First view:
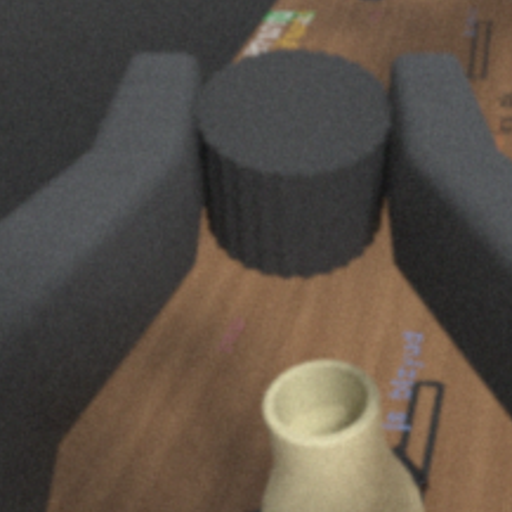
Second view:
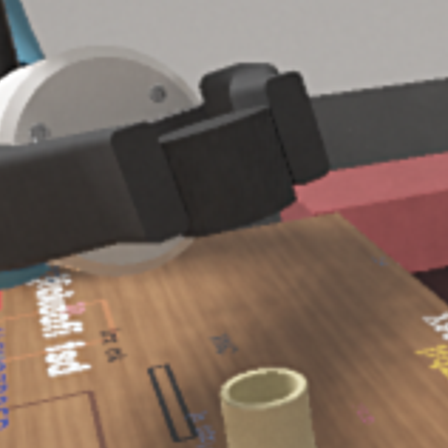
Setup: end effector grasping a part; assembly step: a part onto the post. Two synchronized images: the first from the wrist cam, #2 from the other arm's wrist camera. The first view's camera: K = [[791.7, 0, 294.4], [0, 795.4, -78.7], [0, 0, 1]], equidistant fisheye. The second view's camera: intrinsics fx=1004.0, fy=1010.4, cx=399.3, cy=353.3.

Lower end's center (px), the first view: [294, 210]
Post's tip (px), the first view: [320, 400]
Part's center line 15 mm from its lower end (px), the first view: [294, 136]
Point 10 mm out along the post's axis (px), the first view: [314, 364]
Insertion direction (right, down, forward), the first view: [0.13, 0.96, 0.27]
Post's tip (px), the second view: [263, 387]
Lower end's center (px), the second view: [240, 216]
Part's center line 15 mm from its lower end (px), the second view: [216, 149]
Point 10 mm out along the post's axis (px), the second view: [258, 348]
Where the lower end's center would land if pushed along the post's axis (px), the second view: [264, 390]
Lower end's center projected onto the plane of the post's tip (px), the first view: [324, 392]

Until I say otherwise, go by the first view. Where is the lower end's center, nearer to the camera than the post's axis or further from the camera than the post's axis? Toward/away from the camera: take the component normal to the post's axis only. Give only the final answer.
Further

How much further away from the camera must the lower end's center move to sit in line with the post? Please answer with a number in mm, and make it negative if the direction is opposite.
-1.6

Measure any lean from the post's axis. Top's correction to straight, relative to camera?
12° away from the camera.

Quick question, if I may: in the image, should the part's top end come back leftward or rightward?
It should come back 6° leftward.

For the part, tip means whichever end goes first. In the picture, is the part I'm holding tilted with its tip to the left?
Yes
